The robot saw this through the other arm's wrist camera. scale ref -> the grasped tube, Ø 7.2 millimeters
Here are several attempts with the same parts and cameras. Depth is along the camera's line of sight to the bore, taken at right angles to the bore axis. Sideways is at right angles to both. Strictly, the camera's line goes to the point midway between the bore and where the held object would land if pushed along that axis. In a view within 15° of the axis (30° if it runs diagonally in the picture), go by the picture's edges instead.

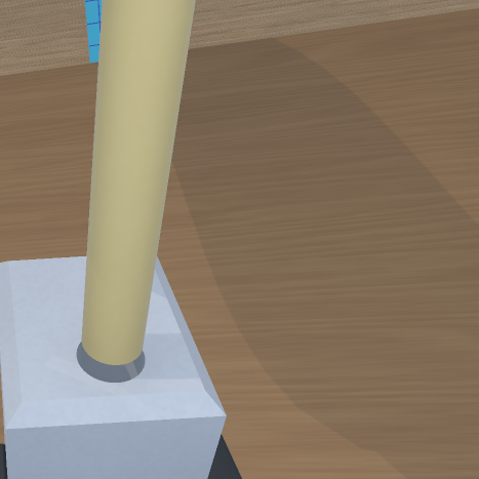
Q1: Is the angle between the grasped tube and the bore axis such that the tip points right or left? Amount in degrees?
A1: 0.0°
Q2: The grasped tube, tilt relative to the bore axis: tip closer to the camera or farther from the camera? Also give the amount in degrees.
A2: 0.0°
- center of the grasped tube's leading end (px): (111, 341)
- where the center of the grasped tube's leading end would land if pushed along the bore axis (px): (110, 356)

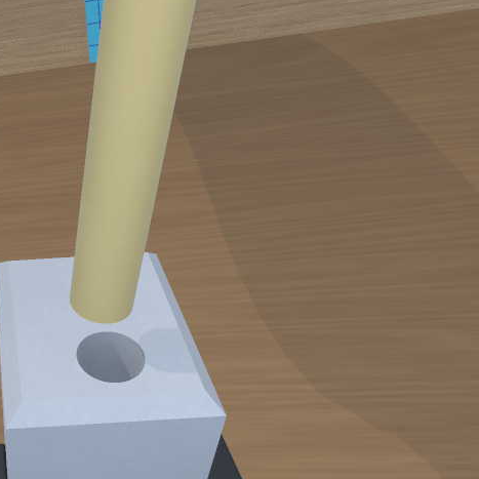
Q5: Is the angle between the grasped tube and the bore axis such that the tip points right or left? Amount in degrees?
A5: 3.0° left
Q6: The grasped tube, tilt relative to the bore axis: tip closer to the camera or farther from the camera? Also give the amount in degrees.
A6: 0.0°
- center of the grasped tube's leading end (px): (101, 301)
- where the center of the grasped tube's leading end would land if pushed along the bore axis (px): (96, 350)

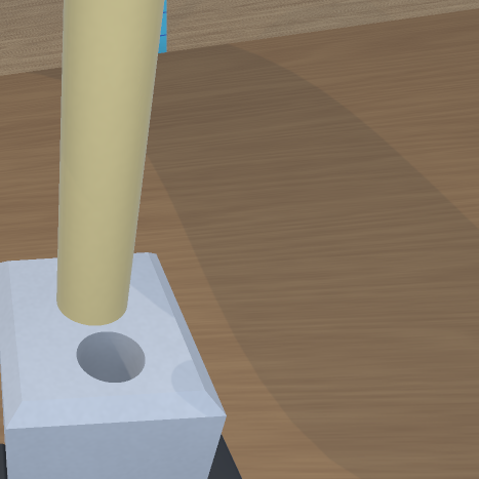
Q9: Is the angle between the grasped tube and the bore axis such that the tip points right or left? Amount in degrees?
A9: 0.0°
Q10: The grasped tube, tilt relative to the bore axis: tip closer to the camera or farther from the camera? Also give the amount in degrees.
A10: 0.0°
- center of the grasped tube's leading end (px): (91, 300)
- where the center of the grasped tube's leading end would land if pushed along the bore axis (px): (85, 384)

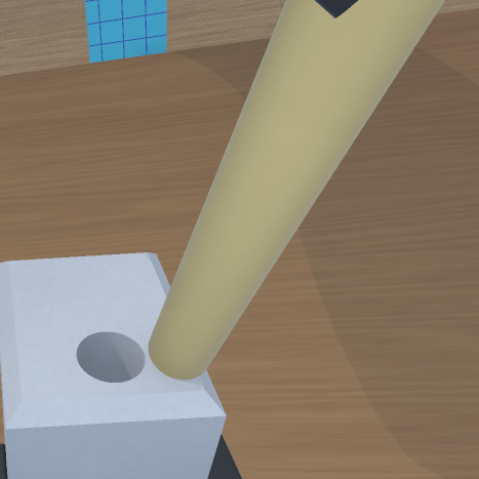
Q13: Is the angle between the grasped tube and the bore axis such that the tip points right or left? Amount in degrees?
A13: 5.7° left
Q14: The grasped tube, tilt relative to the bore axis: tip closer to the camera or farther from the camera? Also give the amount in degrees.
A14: 17.3° farther
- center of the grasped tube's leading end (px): (178, 351)
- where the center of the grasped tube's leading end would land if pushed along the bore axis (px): (177, 358)

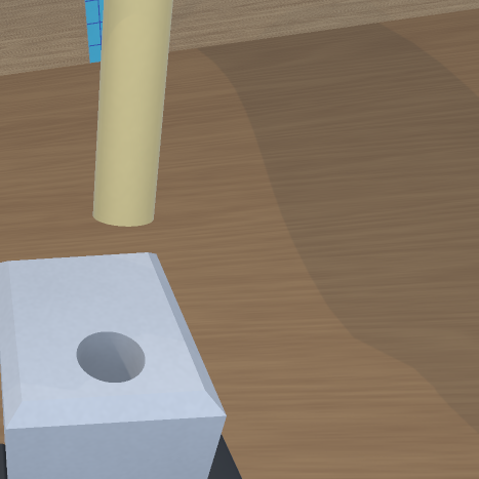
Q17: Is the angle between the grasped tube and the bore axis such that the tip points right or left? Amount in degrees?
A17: 1.8° right
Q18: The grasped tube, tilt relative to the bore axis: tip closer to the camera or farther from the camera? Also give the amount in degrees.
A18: 16.1° closer
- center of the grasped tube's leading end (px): (122, 216)
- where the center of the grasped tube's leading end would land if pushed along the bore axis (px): (114, 300)

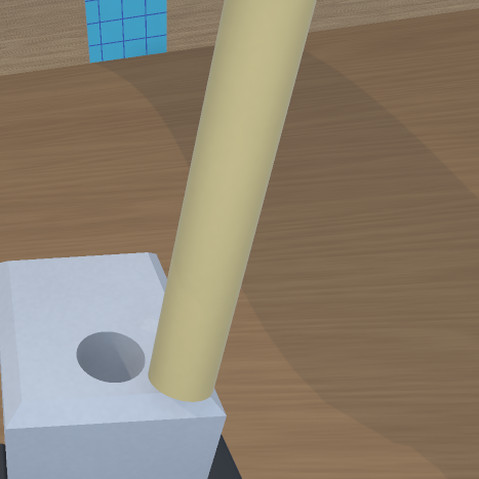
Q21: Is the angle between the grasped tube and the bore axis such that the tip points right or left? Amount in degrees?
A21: 1.9° left
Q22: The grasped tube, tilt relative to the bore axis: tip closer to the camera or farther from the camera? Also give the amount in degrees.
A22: 13.7° closer
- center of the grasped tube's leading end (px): (180, 380)
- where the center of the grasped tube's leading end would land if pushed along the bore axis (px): (179, 386)

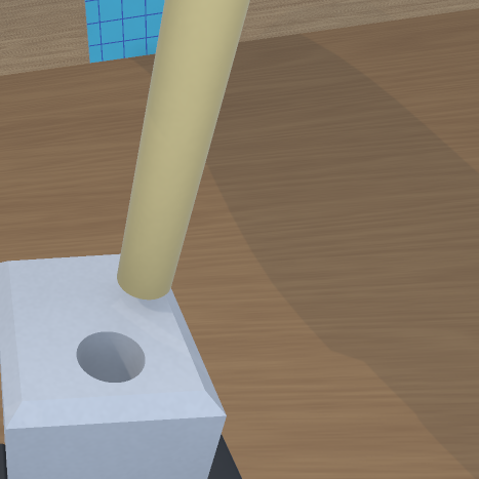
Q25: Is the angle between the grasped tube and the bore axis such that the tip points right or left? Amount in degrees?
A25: 2.9° left
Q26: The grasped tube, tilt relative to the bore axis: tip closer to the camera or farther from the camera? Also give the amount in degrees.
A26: 6.8° farther
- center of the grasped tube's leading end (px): (144, 279)
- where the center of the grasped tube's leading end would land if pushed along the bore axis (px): (142, 294)

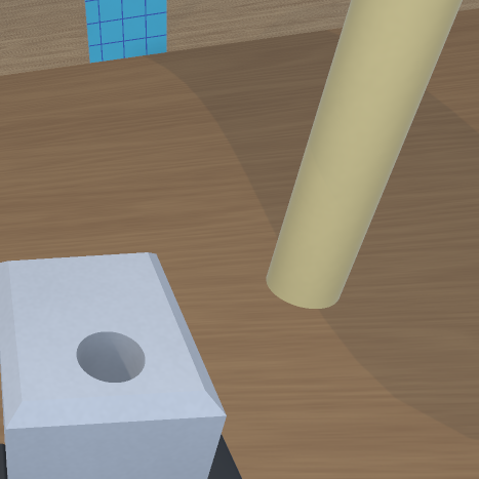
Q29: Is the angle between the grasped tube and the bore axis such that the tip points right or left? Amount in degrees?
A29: 0.2° left
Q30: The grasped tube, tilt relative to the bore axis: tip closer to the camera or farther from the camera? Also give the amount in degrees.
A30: 0.4° closer
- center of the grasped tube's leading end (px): (302, 285)
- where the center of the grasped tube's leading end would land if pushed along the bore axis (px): (276, 357)
